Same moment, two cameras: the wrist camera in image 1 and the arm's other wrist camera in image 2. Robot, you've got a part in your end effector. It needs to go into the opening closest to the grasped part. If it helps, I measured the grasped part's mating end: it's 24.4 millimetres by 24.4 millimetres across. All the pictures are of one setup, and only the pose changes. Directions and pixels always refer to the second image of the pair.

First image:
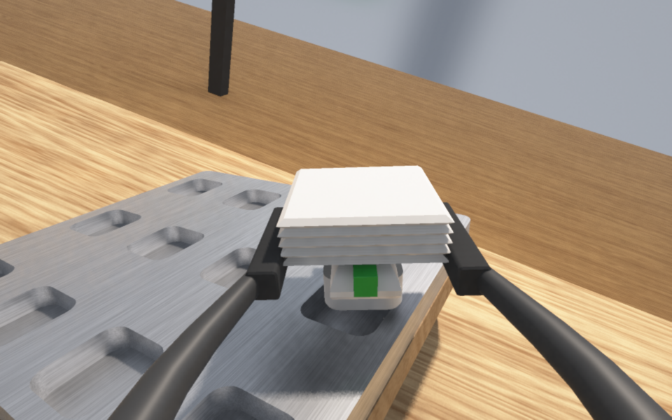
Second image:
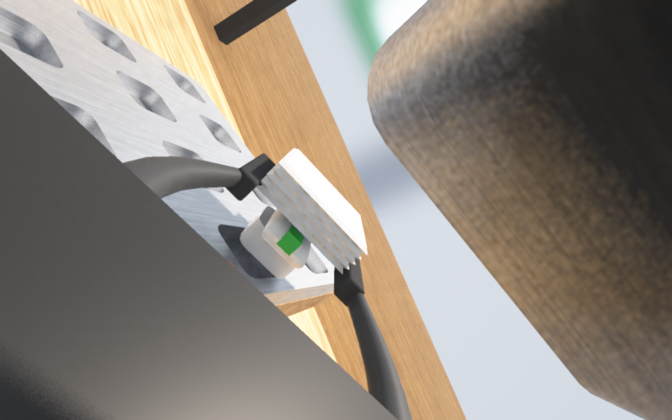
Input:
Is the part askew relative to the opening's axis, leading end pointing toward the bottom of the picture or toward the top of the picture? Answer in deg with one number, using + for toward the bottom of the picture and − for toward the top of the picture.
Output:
0

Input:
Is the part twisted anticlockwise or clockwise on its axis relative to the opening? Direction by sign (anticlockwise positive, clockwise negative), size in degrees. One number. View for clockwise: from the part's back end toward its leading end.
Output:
+30

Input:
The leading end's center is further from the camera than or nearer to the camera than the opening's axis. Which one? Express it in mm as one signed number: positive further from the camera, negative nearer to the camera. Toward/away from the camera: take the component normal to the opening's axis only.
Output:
+4

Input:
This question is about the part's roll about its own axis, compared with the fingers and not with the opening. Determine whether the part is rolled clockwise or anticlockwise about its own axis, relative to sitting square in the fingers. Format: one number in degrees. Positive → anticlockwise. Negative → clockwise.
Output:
0

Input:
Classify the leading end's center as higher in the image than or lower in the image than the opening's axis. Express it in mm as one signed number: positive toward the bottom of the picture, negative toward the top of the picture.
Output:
+4
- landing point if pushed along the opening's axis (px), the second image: [259, 255]

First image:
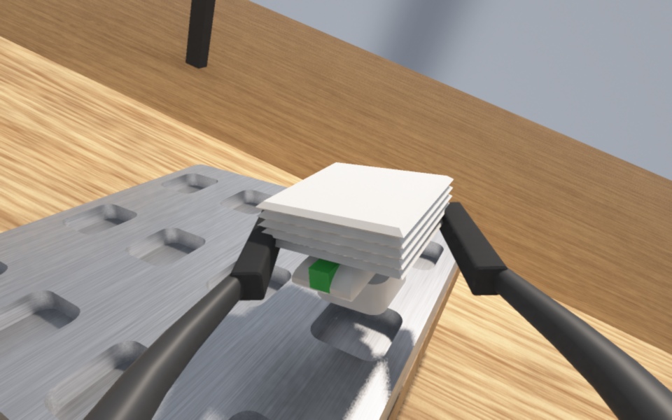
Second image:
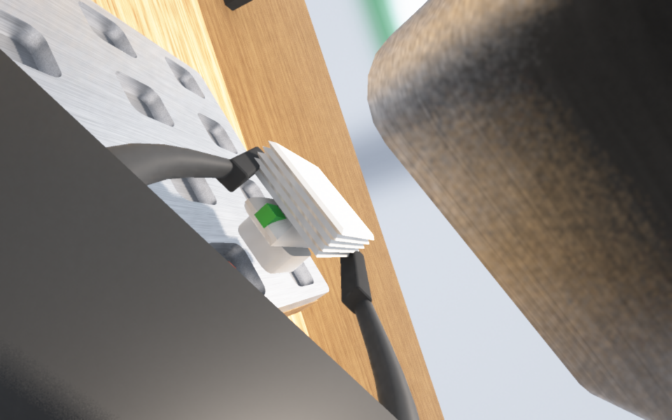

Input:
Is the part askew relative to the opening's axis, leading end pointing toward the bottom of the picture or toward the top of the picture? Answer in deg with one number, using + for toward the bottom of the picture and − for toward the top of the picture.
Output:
+6

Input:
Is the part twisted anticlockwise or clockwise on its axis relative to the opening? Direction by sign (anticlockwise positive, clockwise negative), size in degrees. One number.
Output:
-1

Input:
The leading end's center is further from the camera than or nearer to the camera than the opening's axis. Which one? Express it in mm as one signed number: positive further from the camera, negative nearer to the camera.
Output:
+3

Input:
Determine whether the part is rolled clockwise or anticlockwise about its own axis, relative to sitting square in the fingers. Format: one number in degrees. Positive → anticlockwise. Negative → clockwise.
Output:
-29
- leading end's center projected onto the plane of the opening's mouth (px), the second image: [241, 268]
